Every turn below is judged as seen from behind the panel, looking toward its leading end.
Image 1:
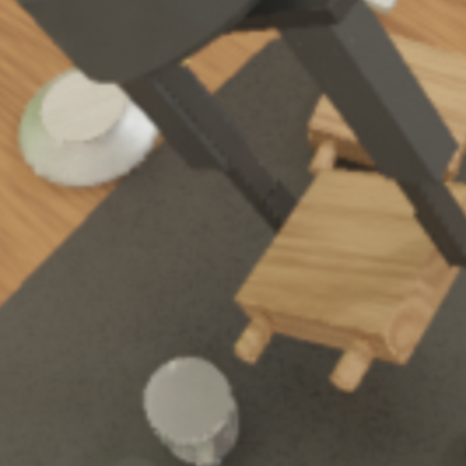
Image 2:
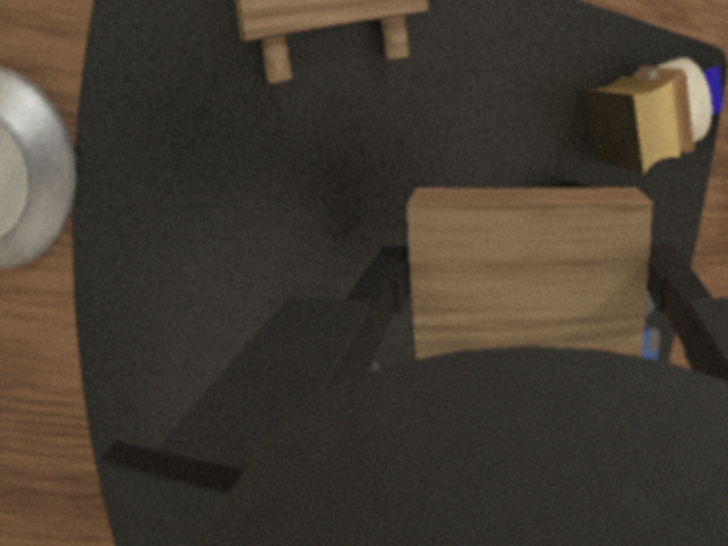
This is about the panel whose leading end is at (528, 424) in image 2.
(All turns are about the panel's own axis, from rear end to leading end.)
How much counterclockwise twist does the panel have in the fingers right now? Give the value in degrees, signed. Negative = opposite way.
3
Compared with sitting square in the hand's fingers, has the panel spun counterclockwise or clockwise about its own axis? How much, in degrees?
Counterclockwise, 3°
